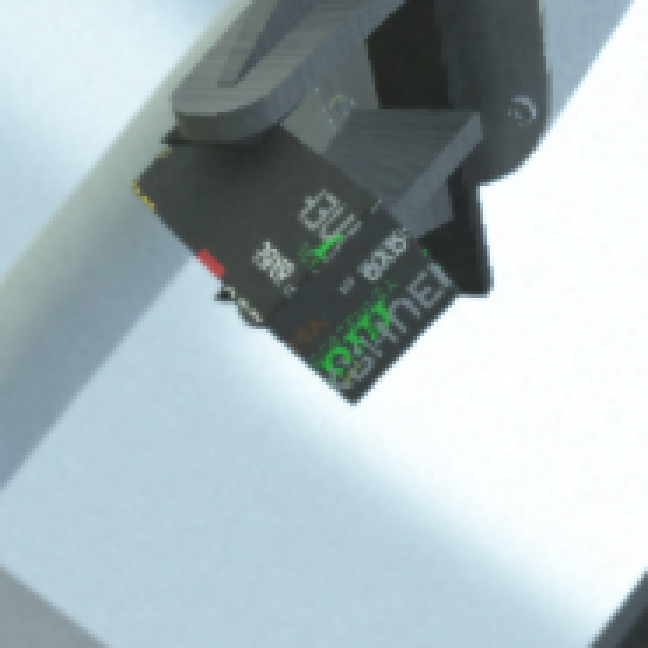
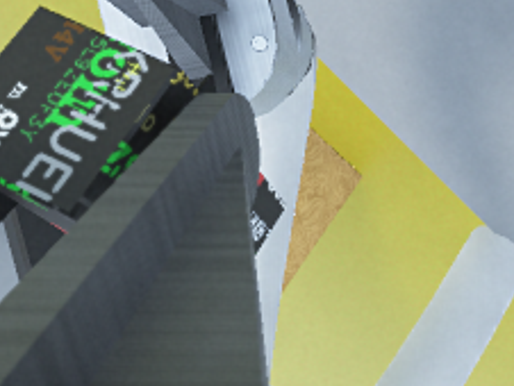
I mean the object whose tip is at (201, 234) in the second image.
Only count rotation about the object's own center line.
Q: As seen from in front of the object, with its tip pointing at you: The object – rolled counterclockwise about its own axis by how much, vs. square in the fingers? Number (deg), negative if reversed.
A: +25
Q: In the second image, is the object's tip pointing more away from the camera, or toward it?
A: away
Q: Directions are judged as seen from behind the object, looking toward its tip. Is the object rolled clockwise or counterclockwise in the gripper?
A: clockwise
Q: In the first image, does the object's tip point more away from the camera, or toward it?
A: toward
